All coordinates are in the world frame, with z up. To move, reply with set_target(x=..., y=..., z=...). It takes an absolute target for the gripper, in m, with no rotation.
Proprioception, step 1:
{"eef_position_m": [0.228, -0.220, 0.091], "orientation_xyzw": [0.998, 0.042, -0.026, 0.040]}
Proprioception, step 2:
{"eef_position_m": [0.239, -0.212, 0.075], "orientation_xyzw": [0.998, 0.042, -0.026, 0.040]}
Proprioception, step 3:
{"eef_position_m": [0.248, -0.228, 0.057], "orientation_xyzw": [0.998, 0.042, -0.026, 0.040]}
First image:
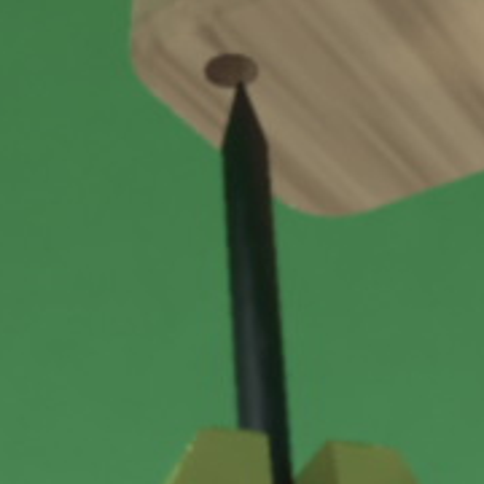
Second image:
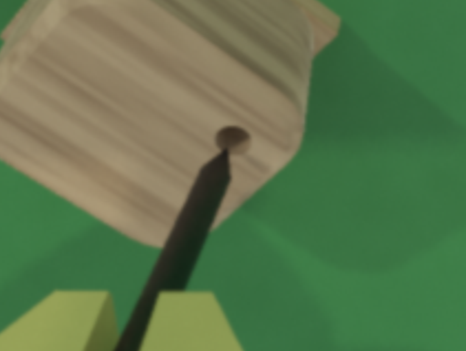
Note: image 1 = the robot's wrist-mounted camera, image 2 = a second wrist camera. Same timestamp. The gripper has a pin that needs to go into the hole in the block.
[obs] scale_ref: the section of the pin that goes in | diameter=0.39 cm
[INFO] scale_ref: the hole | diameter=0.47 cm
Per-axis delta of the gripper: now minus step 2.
[0.009, -0.016, -0.018]
